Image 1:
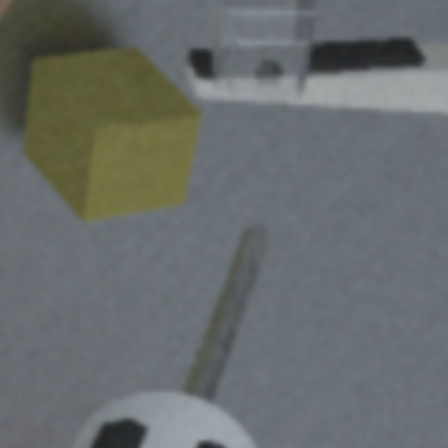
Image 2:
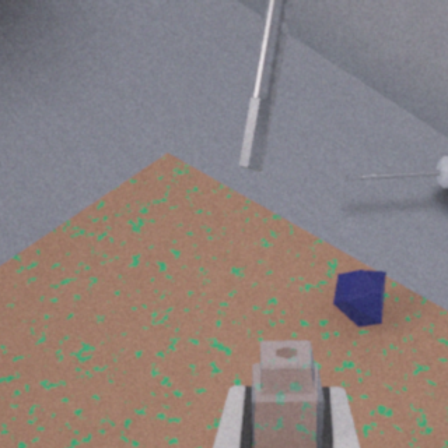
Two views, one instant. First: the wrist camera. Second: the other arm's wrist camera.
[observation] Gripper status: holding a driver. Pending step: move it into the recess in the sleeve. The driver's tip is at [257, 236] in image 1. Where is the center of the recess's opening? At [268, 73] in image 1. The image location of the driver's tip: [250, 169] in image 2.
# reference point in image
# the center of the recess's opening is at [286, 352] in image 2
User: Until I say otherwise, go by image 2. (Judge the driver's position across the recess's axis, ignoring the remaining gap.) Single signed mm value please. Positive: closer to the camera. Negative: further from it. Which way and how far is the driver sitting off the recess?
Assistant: -3.2

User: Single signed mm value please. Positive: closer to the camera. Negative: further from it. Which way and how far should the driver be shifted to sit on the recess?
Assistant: 3.2

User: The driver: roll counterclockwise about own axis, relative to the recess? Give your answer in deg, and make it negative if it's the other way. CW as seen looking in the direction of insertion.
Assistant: -15

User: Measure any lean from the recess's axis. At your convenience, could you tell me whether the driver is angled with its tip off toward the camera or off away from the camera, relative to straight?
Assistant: Toward

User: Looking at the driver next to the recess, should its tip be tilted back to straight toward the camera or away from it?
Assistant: Its tip should be tilted back away from the camera.

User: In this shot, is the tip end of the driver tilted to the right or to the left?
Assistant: It's tilted to the left.

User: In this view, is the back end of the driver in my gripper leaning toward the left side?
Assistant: No
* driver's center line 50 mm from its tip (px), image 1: [187, 425]
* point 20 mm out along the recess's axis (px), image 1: [281, 154]
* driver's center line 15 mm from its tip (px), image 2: [269, 65]
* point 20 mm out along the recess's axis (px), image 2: [286, 239]
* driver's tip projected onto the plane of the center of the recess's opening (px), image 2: [255, 344]
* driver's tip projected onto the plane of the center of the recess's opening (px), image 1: [240, 109]
